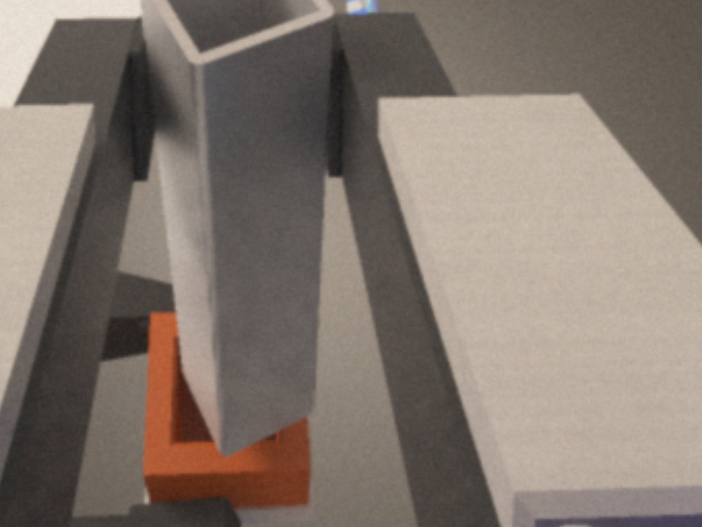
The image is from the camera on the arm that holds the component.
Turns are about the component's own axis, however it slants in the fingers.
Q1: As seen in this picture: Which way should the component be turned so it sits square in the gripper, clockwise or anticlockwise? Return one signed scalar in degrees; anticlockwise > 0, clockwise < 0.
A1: -25
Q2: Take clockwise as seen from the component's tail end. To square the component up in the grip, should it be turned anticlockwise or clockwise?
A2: clockwise
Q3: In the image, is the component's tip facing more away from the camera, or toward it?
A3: away
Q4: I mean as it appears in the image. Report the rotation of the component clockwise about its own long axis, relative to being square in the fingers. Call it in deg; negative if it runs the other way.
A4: -25
